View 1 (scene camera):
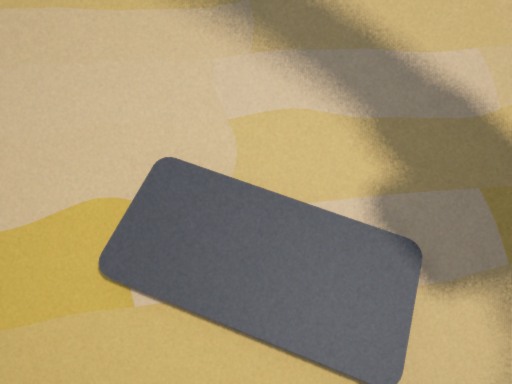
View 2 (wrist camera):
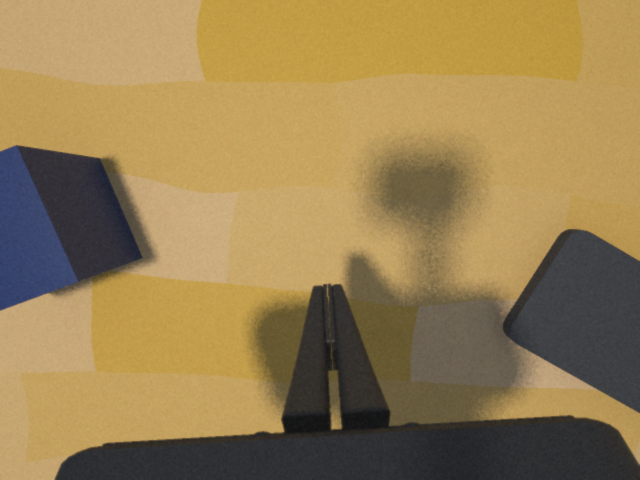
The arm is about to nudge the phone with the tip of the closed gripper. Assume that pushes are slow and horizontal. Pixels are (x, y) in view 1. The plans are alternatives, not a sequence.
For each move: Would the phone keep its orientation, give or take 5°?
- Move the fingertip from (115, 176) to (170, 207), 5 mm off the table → Yes.
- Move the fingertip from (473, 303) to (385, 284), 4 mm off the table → Yes.
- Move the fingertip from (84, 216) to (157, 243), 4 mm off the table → Yes.
